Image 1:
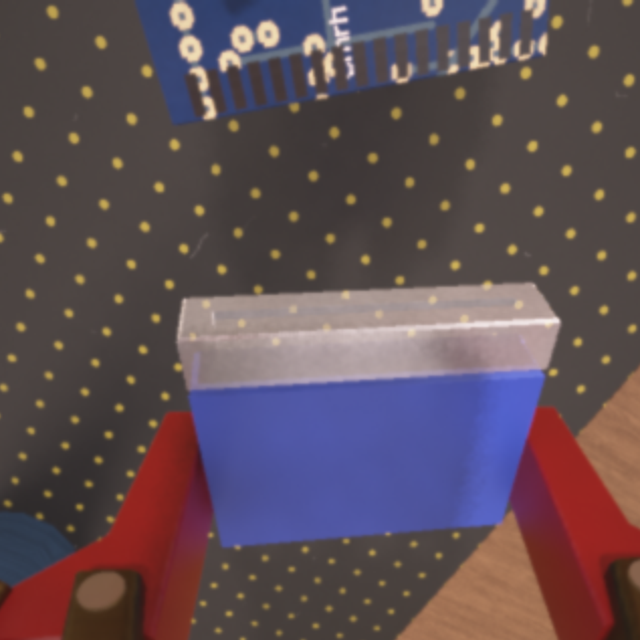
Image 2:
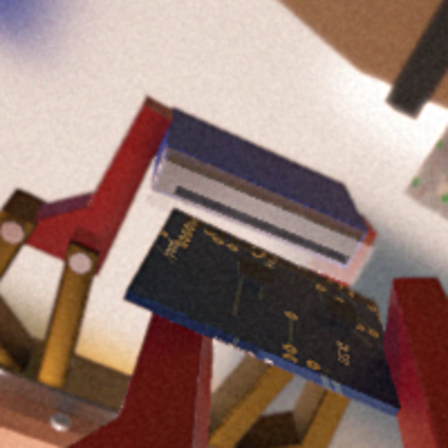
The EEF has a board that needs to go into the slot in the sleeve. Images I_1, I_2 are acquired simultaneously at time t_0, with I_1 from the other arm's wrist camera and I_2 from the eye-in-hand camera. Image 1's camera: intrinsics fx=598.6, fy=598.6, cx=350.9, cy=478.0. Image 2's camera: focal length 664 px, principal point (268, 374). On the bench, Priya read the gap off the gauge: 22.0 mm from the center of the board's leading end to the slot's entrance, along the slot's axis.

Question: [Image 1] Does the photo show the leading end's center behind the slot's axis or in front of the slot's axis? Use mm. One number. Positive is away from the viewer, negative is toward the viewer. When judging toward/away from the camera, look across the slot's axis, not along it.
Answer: 3.2

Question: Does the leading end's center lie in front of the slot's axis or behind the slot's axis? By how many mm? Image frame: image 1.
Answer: 3.2 mm behind

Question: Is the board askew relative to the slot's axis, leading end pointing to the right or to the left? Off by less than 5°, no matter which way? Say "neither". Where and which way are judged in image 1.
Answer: Right

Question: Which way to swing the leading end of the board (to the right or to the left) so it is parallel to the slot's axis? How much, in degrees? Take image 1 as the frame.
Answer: 8.6° left

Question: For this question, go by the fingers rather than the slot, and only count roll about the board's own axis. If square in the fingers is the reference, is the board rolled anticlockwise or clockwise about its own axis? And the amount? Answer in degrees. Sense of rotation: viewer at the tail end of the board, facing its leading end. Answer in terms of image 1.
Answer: 26.0° clockwise
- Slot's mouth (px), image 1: (369, 308)
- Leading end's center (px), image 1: (357, 90)
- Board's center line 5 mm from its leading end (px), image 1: (350, 27)
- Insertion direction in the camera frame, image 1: [-0.02, 0.70, 0.71]
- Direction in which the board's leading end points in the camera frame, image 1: [0.13, 0.70, 0.70]
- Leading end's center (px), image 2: (276, 259)
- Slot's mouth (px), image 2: (265, 226)
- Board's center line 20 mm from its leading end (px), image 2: (271, 311)
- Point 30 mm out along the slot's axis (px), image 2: (280, 302)
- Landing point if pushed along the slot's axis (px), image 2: (266, 208)
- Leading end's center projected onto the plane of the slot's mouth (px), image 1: (353, 294)

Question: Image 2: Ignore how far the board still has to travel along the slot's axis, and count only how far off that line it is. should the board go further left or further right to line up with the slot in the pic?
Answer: further left

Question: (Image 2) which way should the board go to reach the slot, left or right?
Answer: left

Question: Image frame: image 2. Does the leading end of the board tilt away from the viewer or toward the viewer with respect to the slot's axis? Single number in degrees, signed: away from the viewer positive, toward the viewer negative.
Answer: 6.0
